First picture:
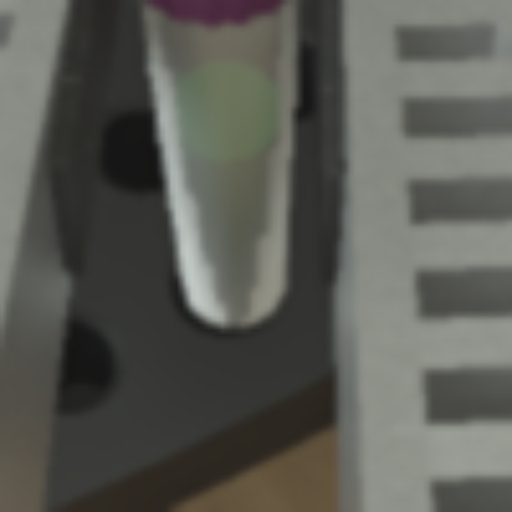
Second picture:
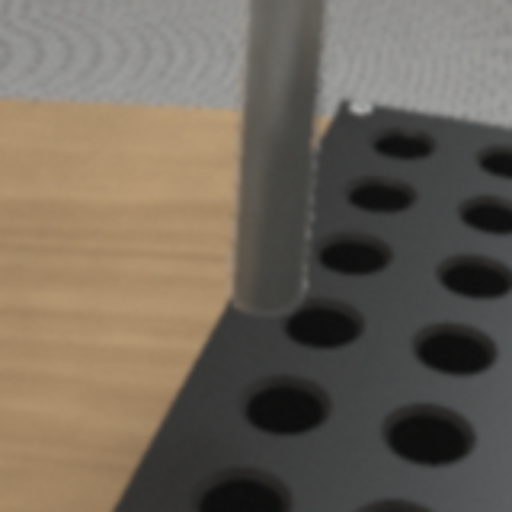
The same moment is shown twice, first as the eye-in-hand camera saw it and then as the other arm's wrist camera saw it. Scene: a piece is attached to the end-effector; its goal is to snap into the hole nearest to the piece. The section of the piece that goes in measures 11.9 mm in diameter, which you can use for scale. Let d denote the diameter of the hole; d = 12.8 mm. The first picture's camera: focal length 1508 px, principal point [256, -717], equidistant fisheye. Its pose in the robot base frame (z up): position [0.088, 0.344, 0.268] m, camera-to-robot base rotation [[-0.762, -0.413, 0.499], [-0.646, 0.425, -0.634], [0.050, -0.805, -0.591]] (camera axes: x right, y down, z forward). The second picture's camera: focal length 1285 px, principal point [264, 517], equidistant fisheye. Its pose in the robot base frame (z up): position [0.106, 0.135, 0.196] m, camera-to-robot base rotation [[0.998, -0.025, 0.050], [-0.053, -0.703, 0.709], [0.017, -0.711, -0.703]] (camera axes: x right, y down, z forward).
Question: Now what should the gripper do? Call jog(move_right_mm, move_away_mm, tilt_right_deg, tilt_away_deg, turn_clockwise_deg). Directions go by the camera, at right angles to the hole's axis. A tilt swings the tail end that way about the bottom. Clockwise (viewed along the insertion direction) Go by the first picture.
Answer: jog(-0.8, 4.8, 3, 0, 0)
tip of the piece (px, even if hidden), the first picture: [234, 282]
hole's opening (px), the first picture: [227, 285]
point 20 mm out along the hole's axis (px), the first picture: [233, 243]
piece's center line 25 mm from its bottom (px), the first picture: [231, 221]
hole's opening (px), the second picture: [285, 404]
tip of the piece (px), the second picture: [265, 298]
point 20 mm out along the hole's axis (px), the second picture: [288, 304]
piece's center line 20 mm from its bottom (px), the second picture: [273, 185]
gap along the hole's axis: 18.6 mm
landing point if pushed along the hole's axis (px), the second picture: [263, 390]
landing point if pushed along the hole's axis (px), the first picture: [228, 318]
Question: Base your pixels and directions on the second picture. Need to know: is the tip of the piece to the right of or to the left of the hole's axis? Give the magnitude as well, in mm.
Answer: 3.6 mm left
